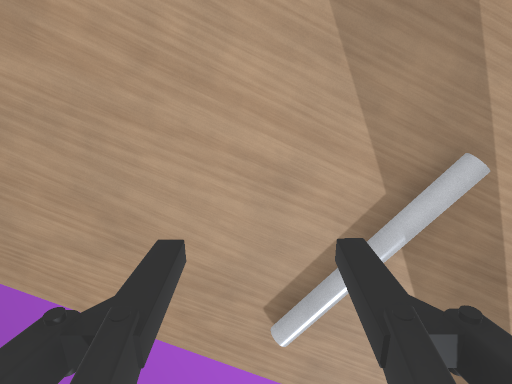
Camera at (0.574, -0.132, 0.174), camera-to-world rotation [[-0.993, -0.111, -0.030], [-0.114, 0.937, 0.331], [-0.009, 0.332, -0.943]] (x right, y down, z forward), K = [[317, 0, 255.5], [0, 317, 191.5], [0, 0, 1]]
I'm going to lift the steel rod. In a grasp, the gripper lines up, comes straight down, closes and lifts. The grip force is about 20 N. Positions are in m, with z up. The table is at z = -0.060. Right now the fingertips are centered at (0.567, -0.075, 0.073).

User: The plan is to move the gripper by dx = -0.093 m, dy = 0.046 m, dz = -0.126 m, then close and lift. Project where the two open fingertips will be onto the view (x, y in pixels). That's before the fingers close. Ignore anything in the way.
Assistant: (335, 233) and (403, 232)

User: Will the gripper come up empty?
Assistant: Yes

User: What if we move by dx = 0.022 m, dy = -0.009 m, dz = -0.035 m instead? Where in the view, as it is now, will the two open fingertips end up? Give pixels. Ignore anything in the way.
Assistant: (154, 189) and (273, 188)

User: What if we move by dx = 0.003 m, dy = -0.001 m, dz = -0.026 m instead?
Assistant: (190, 217) and (314, 216)
